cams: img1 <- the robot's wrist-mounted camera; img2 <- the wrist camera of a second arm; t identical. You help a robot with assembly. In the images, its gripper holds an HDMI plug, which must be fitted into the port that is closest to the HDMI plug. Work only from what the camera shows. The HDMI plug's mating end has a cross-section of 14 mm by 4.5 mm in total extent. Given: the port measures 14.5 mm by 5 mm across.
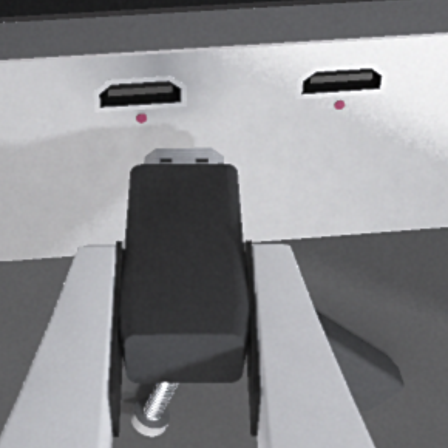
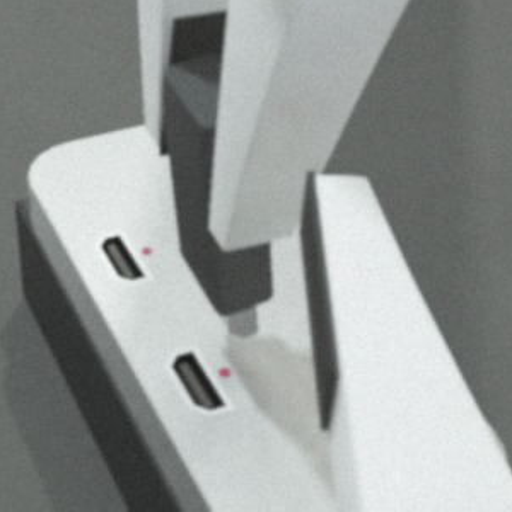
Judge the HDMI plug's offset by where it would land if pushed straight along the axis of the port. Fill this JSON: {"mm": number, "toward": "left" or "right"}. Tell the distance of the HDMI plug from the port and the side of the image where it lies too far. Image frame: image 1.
{"mm": 6.0, "toward": "right"}

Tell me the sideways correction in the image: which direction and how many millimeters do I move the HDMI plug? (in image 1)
Left, 6.0 mm

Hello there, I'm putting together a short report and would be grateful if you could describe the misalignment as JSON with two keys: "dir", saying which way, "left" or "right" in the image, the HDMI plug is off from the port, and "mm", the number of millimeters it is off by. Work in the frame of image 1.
{"dir": "right", "mm": 6.0}

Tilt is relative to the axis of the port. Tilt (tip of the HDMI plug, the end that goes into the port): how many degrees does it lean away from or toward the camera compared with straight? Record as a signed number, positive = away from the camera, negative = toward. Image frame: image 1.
8°

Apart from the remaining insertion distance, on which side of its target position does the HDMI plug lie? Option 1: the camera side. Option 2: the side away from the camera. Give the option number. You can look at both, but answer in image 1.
2

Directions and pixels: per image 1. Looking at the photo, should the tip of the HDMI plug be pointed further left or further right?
It should be pointed further left.

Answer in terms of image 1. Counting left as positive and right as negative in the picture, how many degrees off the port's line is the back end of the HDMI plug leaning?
5°

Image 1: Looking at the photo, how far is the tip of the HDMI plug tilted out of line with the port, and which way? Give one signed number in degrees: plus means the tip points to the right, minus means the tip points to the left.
5°
